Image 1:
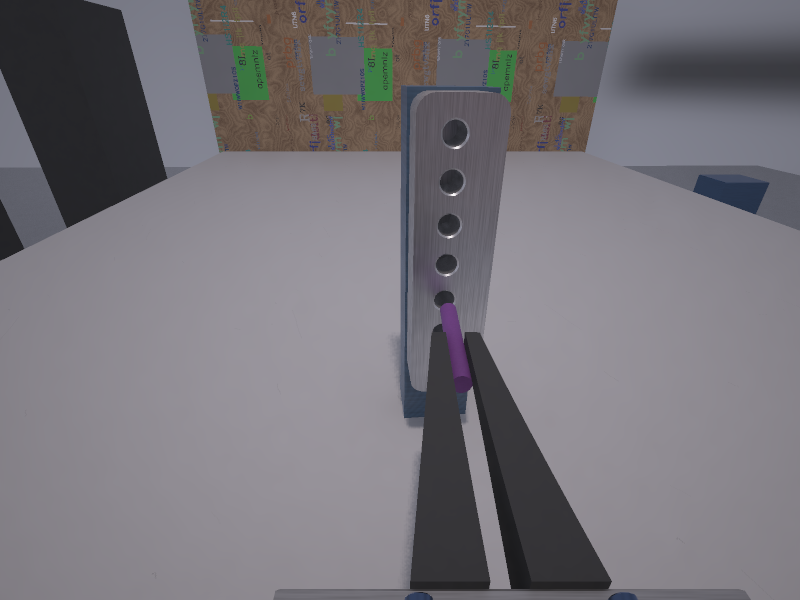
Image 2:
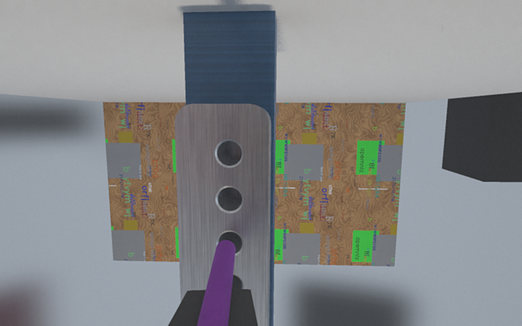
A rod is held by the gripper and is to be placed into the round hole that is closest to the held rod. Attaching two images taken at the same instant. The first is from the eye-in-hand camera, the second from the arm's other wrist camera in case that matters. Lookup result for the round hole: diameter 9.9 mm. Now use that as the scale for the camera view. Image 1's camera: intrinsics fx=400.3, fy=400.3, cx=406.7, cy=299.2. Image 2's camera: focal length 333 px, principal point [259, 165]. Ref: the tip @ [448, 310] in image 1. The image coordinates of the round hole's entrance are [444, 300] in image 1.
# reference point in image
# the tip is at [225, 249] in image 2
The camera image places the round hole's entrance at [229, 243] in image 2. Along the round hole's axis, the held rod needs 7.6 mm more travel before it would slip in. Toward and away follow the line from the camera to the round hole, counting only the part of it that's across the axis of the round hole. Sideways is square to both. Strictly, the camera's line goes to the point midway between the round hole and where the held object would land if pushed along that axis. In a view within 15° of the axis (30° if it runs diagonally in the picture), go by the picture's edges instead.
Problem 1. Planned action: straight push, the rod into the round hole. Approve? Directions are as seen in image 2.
No. Swing the rod's tail end 6 degrees left, pivoting on its tip. Then guide it straight in.
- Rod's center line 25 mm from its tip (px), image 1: [453, 340]
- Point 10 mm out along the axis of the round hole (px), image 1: [448, 311]
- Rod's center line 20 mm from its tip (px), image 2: [221, 274]
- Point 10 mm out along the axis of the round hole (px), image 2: [225, 253]
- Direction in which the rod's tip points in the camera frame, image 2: [-0.03, -0.16, 0.99]
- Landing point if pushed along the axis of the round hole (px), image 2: [229, 242]
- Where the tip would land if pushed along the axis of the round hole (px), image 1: [445, 301]
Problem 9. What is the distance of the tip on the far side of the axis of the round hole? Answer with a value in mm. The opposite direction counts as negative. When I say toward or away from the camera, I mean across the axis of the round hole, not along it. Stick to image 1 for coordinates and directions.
0.8
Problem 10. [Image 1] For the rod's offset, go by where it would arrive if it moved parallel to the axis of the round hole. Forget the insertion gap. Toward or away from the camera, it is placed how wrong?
Too far away from the camera
